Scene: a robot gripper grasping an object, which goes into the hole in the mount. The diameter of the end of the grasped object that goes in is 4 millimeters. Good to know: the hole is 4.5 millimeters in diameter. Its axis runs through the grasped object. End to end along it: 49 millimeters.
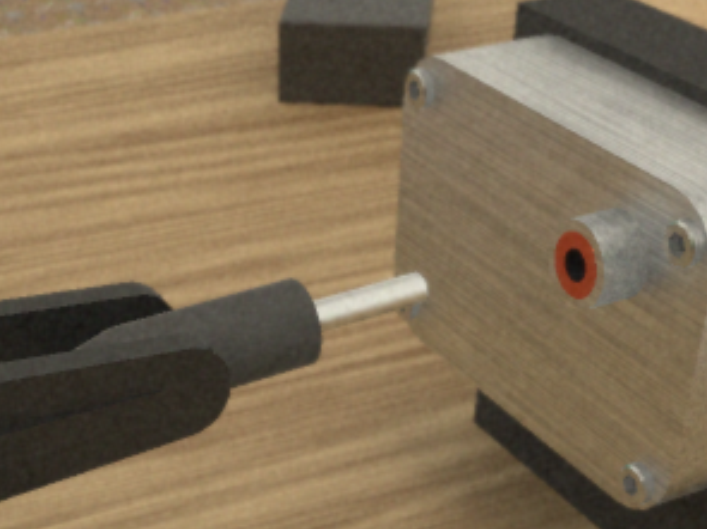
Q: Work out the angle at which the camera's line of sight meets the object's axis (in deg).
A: 59°

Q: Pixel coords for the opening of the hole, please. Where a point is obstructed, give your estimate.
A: [575, 265]

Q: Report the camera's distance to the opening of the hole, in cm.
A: 19.5 cm

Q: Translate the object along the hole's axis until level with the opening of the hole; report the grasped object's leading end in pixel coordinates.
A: [545, 255]

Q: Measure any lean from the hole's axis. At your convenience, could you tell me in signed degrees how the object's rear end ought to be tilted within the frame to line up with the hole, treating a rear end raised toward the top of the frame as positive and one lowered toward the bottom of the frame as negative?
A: +2°

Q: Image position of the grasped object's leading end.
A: [422, 286]

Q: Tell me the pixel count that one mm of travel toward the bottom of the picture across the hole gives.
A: 7.9

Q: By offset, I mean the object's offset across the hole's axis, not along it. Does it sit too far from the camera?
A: Yes.

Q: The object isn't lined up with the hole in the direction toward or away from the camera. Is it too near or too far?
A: Too far

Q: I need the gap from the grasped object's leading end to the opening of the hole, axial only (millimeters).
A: 19.2 mm
